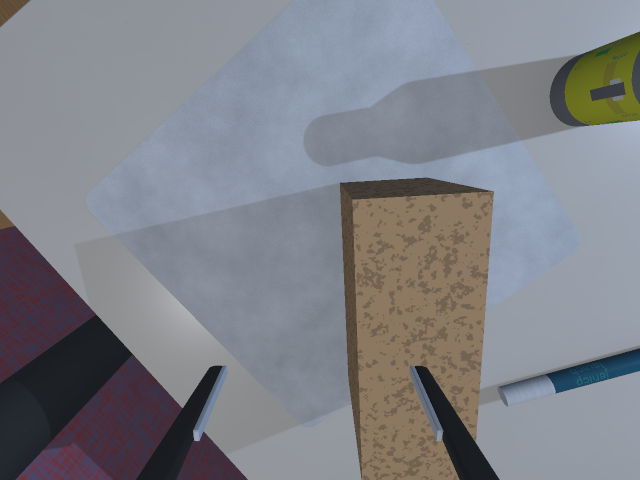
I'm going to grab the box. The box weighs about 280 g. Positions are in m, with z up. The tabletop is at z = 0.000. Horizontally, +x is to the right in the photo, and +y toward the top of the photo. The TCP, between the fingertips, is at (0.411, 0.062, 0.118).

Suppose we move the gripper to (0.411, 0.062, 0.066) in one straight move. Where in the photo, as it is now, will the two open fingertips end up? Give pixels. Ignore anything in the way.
(249, 317) and (387, 317)

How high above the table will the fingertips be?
0.066 m

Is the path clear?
No
